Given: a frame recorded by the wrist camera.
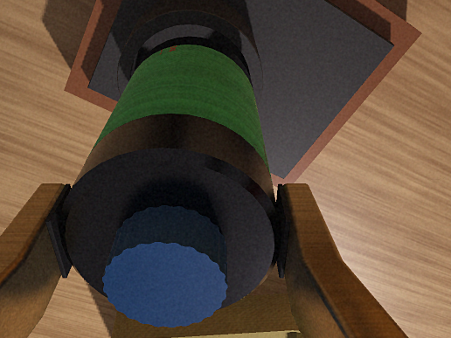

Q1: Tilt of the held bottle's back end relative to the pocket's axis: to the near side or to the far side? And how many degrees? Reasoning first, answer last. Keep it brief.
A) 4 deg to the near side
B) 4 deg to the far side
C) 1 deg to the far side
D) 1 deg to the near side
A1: If it were straight, the held bottle would be seen about 26° from end-on
It's seen about 22° from end-on
Its back end leans 26 - 22 = 4° to the near side, so its leading end points to the far side
So: A

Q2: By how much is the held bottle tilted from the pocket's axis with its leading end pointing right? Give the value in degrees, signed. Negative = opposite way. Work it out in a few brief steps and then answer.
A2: Leading end at [192, 97]
50 mm back along its center line: [184, 153]
If it were straight, that would be at [187, 161]
The difference has a component of 3.7 px left
At about 2.91 px/mm, that's 3.7 / 2.91 = 1.3 mm
Its back end leans asin(1.3 / 50) = 1° that way, so its leading end points right
So: 1

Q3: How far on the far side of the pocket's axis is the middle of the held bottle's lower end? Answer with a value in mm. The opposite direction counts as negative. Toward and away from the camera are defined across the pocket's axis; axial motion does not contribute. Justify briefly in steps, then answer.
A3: Leading end at [192, 97], pocket at [190, 85]
Gap along the axis ≈ 8.1 mm
Pushed straight in, it lands at [193, 89]
Its miss has a component of 3.5 px to the far side
Scale that way ≈ 2.01 px/mm
Offset = 3.5 / 2.01 = 1.7 mm
So: 1.7
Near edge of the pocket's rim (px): [195, 24]
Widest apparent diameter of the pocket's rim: 121 px
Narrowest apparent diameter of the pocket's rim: 112 px
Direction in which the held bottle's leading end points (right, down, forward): [0.00, -0.54, 0.84]
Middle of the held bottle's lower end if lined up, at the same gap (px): [190, 93]
